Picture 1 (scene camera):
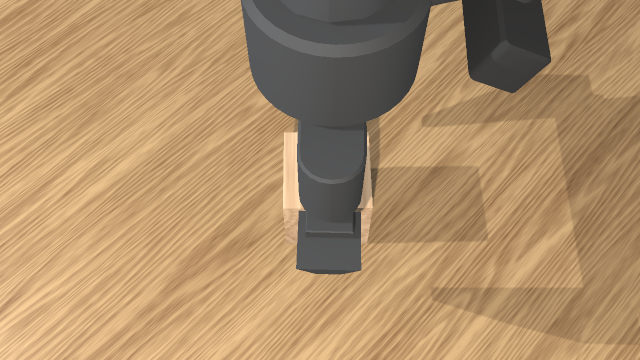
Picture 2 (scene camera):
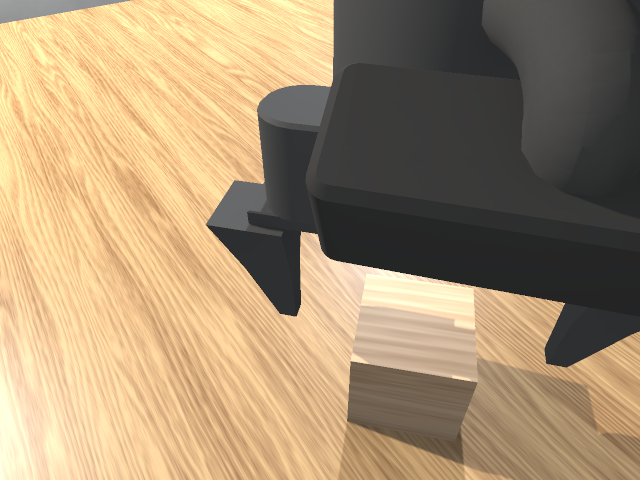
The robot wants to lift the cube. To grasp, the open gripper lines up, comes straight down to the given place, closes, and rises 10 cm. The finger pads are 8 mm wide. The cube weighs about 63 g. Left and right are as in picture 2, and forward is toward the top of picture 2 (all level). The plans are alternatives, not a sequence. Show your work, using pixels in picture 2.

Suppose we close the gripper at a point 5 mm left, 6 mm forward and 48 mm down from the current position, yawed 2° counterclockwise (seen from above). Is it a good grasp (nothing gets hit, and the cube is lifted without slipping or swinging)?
Open fingertips: (292, 366) and (498, 402)
Their height above the table: -6 mm
Way in: a finger hits the table at (289, 366).
Answer: No.

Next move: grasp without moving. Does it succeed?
Open fingertips: (298, 310) and (545, 356)
Their height above the table: 42 mm
Way in: clear.
The fingers overlap it by 5 mm from their tips.
Width at the pads: 47 mm
Once gripped, the pads press on it head-on.
Weight: about 63 g
Center of mass: (409, 355), 2 mm horizontally from the middle of where it's gripped
The pads can hold that.
Answer: Yes.

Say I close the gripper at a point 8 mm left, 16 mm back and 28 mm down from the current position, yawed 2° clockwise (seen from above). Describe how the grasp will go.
Open fingertips: (282, 375) and (517, 432)
Their height above the table: 15 mm
Way in: clear.
The fingers overlap it by 33 mm from their tips.
Width at the pads: 46 mm
Once gripped, the pads press on it head-on.
Weight: about 63 g
Center of mass: (409, 355), 21 mm horizontally from the middle of where it's gripped
The pads can hold that.
Answer: It's held firmly, and lifts cleanly.

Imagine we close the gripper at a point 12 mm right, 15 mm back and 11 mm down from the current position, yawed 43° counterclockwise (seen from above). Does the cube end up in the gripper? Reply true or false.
Open fingertips: (342, 440) and (536, 328)
Their height above the table: 31 mm
Way in: clear.
The fingers overlap it by 16 mm from their tips.
They meet a corner or a slope.
That's too steep for friction to hold.
Answer: false

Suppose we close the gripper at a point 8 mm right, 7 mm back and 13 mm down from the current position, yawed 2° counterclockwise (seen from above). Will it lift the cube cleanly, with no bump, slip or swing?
Open fingertips: (317, 345) and (561, 387)
Their height above the table: 29 mm
Way in: clear.
The fingers overlap it by 18 mm from their tips.
Width at the pads: 46 mm
Once gripped, the pads press on it head-on.
Weight: about 63 g
Center of mass: (409, 355), 6 mm horizontally from the middle of where it's gripped
The pads can hold that.
Answer: Yes.

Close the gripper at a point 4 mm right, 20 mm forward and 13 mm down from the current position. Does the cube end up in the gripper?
Open fingertips: (308, 295) and (528, 334)
Their height above the table: 29 mm
Way in: clear.
The fingers overlap it by 18 mm from their tips.
Width at the pads: 47 mm
Once gripped, the pads press on it head-on.
Weight: about 63 g
Center of mass: (409, 355), 21 mm horizontally from the middle of where it's gripped
The pads can hold that.
Answer: Yes

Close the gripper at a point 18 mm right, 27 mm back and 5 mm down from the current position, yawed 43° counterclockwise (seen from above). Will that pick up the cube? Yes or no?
Open fingertips: (360, 464) and (563, 341)
Their height above the table: 38 mm
Way in: clear.
The fingers overlap it by 9 mm from their tips.
They meet a corner or a slope.
That's too steep for friction to hold.
Answer: No

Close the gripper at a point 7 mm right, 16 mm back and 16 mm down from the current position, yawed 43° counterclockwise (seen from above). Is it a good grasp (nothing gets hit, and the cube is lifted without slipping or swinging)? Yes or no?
Open fingertips: (329, 448) and (523, 337)
Their height above the table: 26 mm
Way in: clear.
The fingers overlap it by 21 mm from their tips.
They meet a corner or a slope.
That's too steep for friction to hold.
Answer: No
